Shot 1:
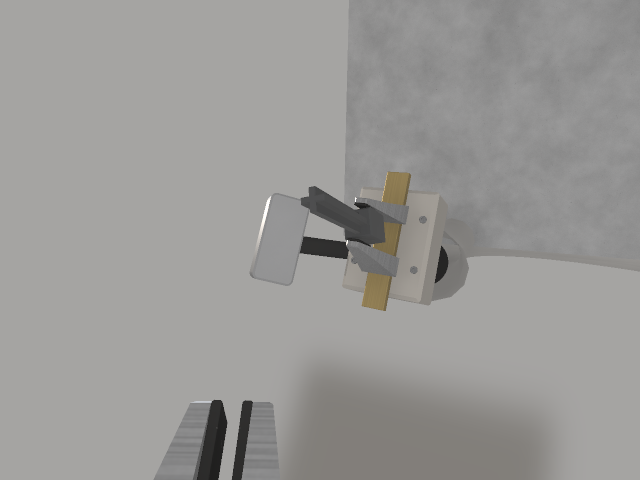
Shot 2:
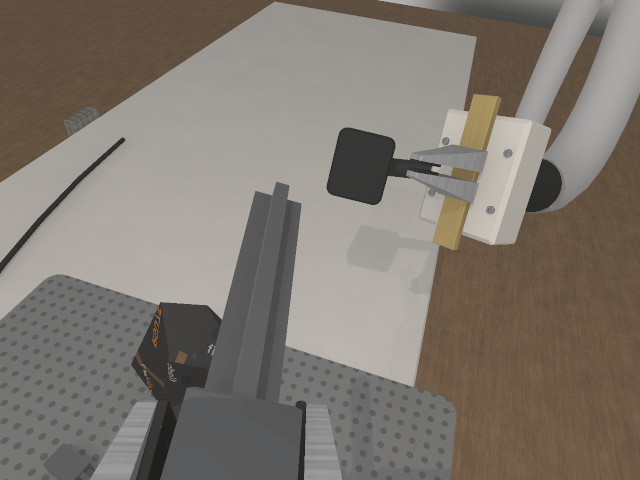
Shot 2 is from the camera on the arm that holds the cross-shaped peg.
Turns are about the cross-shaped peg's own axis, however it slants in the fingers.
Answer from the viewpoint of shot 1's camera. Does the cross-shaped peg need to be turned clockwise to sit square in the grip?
Yes
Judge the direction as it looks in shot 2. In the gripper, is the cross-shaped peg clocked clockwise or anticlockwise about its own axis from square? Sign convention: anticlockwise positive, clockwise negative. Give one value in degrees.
-16
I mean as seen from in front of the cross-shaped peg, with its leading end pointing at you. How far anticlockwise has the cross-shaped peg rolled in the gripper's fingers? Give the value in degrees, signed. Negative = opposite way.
16
